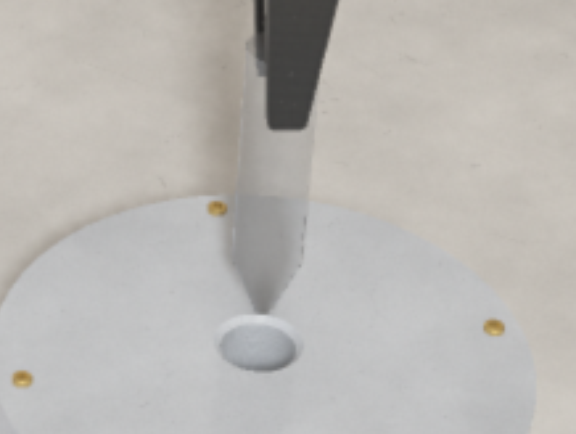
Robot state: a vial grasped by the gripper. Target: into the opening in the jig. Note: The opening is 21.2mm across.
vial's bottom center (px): (262, 310)
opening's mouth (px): (258, 342)
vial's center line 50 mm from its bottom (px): (275, 157)
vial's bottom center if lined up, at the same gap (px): (258, 341)
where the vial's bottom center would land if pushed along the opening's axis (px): (262, 311)
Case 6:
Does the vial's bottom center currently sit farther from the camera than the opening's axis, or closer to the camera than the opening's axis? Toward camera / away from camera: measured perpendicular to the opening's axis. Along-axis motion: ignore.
farther
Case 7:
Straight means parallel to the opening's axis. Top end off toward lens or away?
away
